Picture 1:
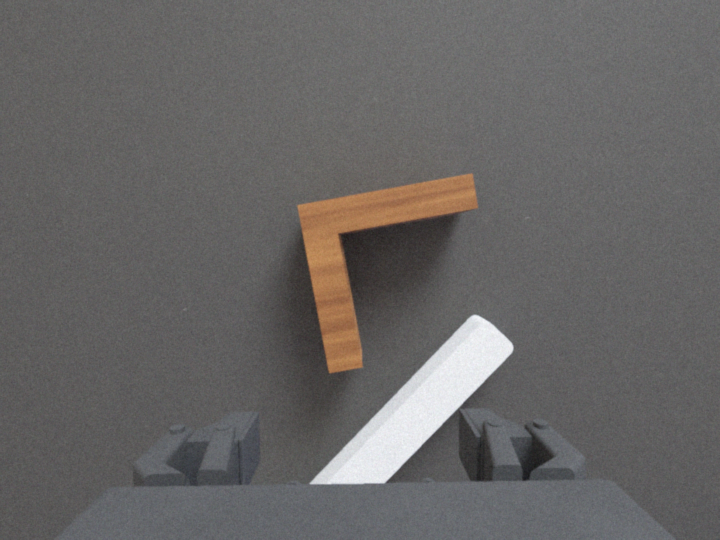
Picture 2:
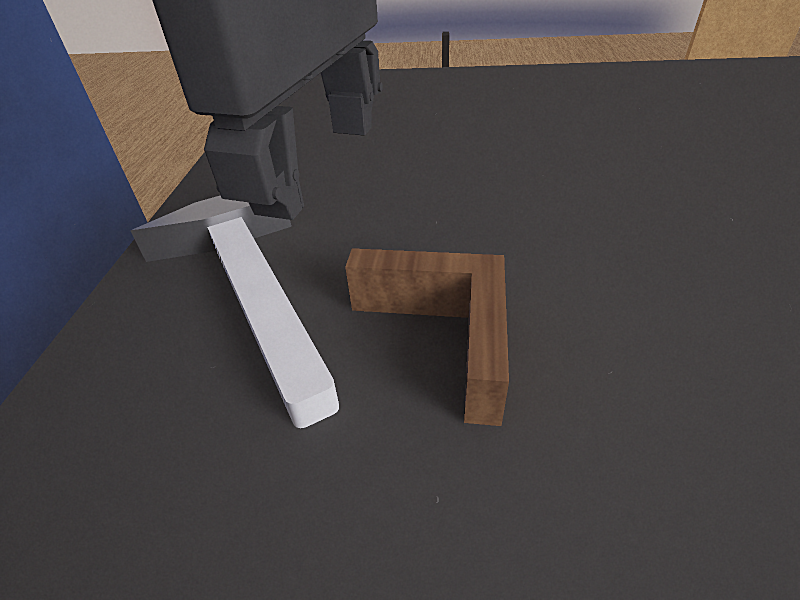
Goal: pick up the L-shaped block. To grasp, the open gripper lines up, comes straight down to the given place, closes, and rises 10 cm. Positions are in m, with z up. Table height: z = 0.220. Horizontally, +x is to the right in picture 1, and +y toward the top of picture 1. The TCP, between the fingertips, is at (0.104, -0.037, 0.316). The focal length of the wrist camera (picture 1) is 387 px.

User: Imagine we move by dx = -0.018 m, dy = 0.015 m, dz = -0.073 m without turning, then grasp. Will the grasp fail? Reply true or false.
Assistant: false

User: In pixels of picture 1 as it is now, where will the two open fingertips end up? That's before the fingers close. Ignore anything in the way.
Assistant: (260, 345) and (393, 343)

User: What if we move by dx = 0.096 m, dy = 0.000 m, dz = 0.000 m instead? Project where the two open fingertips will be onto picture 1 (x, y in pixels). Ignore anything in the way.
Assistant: (514, 435) and (711, 432)

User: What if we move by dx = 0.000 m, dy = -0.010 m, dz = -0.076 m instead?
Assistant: (293, 387) and (424, 385)

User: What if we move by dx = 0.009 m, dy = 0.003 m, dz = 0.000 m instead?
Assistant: (284, 428) and (483, 425)

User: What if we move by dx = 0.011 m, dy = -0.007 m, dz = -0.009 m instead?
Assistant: (293, 442) and (479, 439)

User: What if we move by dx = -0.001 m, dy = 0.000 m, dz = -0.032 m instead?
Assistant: (275, 401) and (438, 399)

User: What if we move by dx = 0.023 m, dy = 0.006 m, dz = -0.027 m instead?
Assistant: (327, 392) and (494, 390)

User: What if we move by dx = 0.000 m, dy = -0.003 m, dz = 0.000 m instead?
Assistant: (260, 442) and (458, 440)

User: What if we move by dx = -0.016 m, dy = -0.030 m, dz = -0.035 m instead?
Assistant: (245, 460) and (404, 457)
